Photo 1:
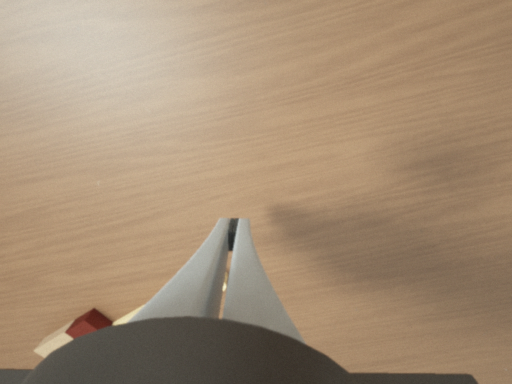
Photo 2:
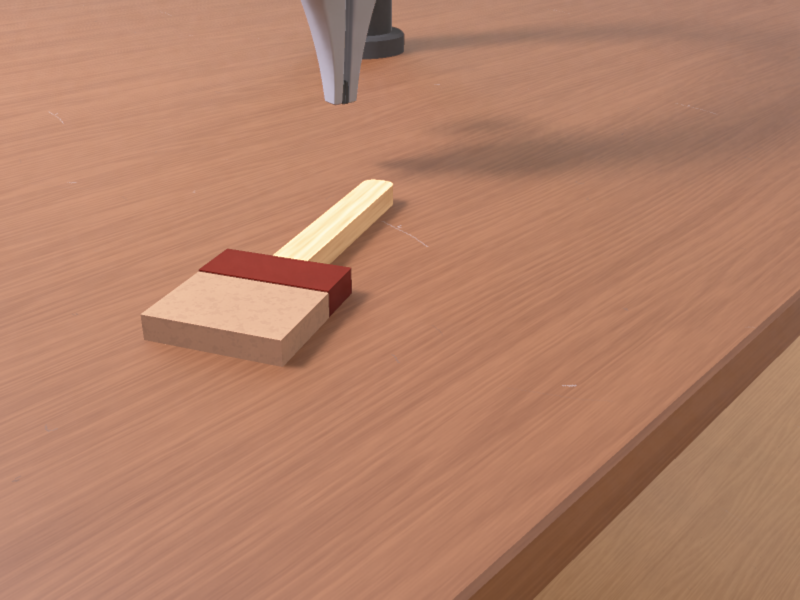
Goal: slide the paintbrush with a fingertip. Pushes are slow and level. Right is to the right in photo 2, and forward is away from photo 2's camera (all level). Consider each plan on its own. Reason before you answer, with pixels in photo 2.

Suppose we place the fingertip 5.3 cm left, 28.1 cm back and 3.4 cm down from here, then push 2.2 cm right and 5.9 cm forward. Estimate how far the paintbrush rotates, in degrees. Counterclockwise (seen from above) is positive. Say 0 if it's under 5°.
Center of mass: (287, 272)
Path: (152, 386) to (237, 312)
The line of the push goes through the center of mass.
That leaves almost no lever to turn it.
Answer: 0

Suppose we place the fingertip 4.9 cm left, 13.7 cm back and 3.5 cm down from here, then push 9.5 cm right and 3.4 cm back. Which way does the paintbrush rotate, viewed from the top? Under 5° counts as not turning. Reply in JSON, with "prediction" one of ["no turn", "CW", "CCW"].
Center of mass: (287, 272)
Path: (230, 238) to (419, 266)
Looking along the push, its line passes 2.7 cm left of the center of mass.
Pushing on the left turns it clockwise.
Answer: {"prediction": "CW"}

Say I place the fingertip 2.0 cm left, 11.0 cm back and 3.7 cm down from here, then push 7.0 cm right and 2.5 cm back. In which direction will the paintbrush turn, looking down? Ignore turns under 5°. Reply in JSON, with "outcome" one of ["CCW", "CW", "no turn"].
Center of mass: (287, 272)
Path: (294, 220) to (426, 239)
Looking along the push, its line passes 6.3 cm left of the center of mass.
Pushing on the left turns it clockwise.
Answer: {"outcome": "CW"}

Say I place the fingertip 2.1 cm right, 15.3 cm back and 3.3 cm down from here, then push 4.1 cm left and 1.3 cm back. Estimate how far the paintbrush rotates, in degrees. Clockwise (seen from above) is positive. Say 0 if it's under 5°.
Center of mass: (287, 272)
Path: (366, 246) to (280, 256)
Looking along the push, its line passes 1.3 cm right of the center of mass.
Pushing on the right turns it counterclockwise.
Answer: -19

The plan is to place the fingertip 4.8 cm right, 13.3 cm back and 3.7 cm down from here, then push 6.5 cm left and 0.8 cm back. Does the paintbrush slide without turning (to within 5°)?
Center of mass: (287, 272)
Path: (421, 237) to (291, 243)
Looking along the push, its line passes 3.6 cm right of the center of mass.
Pushing on the right turns it counterclockwise.
Answer: No.

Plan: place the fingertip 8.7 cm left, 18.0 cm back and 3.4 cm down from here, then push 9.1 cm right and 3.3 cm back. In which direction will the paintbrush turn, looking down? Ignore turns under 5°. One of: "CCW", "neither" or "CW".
Center of mass: (287, 272)
Path: (132, 269) to (324, 302)
Looking along the push, its line passes 2.6 cm right of the center of mass.
Pushing on the right turns it counterclockwise.
Answer: CCW

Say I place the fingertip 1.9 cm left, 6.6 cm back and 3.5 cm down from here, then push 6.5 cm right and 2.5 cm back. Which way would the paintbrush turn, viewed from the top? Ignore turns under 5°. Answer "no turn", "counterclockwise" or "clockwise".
Center of mass: (287, 272)
Path: (302, 190) to (415, 206)
Looking along the push, its line passes 10.2 cm left of the center of mass.
Pushing on the left turns it clockwise.
Answer: clockwise

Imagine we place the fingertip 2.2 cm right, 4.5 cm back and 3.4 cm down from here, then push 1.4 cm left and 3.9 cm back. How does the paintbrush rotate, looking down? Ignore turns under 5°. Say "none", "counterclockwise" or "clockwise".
Center of mass: (287, 272)
Path: (375, 177) to (348, 200)
Looking along the push, its line passes 1.0 cm right of the center of mass.
The fingertip meets that side 44° from head-on, so it slides along it, and the force ends up near the center of mass.
Answer: none
